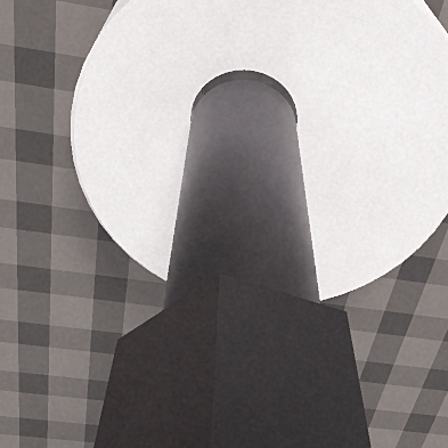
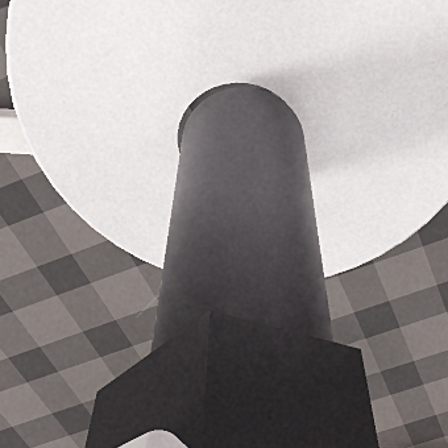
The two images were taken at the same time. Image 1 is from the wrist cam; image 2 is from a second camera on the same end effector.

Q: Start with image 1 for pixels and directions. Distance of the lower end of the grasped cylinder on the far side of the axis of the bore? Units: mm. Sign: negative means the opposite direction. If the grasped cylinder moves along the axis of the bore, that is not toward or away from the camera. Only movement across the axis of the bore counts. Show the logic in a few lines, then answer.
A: Image 1: leading end at (243, 126), bore at (244, 120)
Image 2: leading end at (243, 141), bore at (239, 141)
Let g be the gap along the axis, d the offset away from image 1's camera, and s the offset to the right in image 1
s ≈ -0.1 mm
In image 1 it looks 1.4 mm out along the axis: 0.43 g + 0.9 d = 1.4
In image 2 it looks 0.0 mm out along the axis: 0.44 g - 0.49 d - 0.75 s = 0.0
Solving: g = 1.0 mm, d = 1.1 mm
So: 1.1
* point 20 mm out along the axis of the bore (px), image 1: (243, 157)
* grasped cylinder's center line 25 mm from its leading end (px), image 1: (243, 173)
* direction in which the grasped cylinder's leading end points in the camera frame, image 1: [-0.04, -0.55, 0.83]
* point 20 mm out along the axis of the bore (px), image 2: (238, 183)
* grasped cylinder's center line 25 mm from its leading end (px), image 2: (243, 196)
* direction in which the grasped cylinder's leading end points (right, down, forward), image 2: [-0.04, -0.55, 0.83]
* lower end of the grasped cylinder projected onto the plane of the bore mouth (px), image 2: (243, 139)
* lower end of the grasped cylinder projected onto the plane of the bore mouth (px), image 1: (243, 124)

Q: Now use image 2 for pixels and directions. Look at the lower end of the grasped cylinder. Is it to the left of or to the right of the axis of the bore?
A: right

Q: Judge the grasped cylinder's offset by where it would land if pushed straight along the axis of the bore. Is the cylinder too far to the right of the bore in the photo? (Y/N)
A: Y
